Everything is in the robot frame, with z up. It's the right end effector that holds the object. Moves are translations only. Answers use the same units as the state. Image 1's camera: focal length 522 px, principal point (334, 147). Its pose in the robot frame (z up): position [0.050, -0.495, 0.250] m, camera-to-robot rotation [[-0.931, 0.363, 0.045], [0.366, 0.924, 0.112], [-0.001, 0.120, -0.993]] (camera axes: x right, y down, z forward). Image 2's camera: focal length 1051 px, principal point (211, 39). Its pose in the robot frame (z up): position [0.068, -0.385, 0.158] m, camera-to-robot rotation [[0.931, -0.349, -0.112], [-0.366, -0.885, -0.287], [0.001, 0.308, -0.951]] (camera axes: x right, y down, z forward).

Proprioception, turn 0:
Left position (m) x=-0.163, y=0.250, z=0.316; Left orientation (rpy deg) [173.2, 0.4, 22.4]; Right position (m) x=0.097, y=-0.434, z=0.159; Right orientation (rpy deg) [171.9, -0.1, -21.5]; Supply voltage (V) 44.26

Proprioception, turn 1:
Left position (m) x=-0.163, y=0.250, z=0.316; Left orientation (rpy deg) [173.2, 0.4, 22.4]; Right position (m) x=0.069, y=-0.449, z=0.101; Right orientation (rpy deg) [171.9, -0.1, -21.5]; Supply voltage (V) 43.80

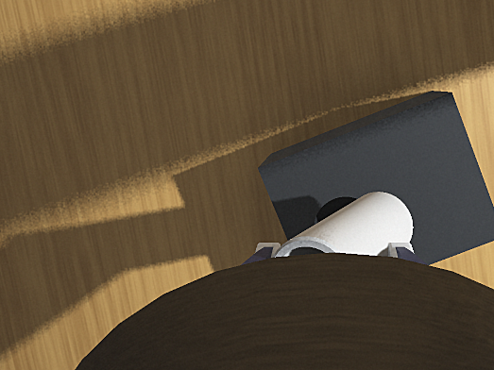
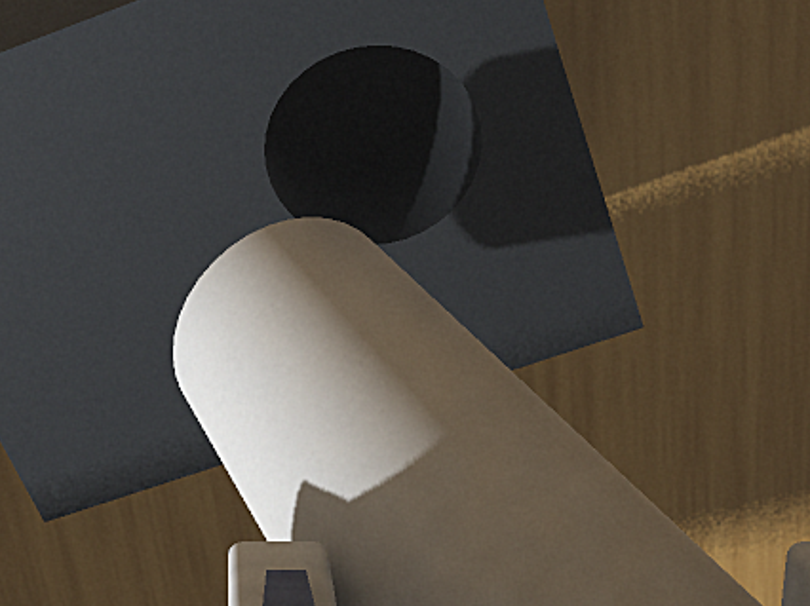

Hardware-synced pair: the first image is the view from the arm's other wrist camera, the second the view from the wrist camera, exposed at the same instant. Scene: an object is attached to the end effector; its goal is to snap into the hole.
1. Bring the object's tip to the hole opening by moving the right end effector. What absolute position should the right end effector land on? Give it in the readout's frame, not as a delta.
x=0.083, y=-0.446, z=0.076
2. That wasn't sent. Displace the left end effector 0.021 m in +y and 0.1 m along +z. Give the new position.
x=-0.163, y=0.271, z=0.416
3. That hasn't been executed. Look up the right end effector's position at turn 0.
x=0.097, y=-0.434, z=0.159
